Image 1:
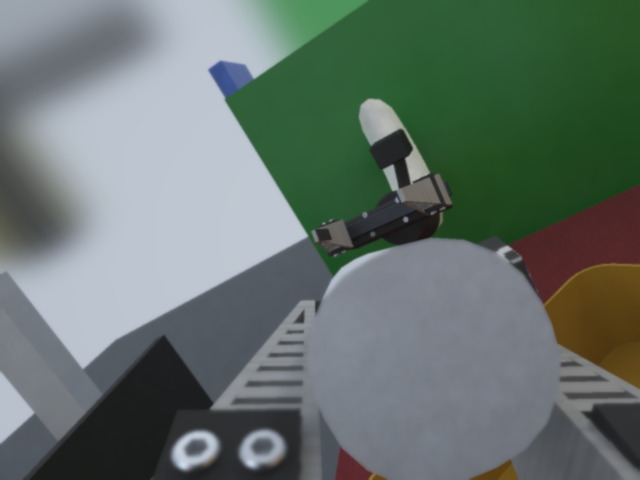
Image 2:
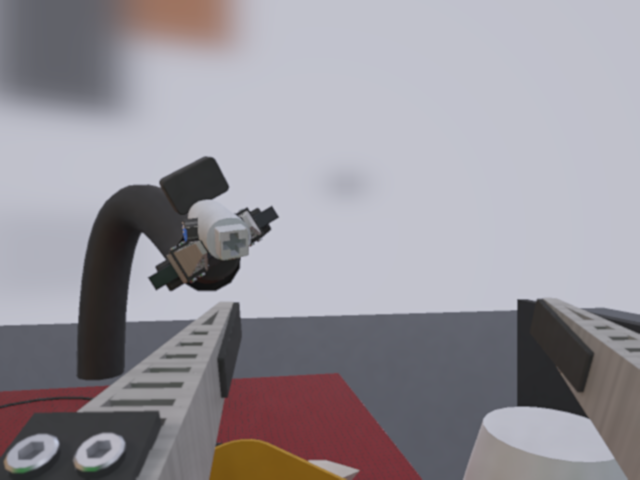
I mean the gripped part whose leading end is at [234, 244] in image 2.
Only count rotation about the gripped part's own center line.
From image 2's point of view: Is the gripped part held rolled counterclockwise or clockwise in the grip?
Clockwise

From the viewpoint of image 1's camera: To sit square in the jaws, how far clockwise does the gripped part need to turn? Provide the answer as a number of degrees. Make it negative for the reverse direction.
23

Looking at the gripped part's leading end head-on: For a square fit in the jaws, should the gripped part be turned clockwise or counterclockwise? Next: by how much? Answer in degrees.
Counterclockwise, 23°

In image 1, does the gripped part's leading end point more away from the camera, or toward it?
Away

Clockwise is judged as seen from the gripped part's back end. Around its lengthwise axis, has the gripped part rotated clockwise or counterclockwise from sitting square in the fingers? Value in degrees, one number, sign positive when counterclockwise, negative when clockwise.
23
